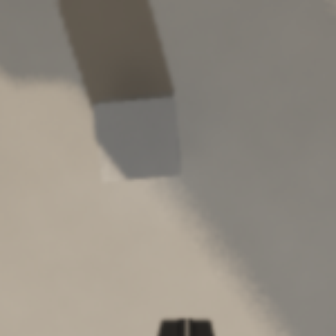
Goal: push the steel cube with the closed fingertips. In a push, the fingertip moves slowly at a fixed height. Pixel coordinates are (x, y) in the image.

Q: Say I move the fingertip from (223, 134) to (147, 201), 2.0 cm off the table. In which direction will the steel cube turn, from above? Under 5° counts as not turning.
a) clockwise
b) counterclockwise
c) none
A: a
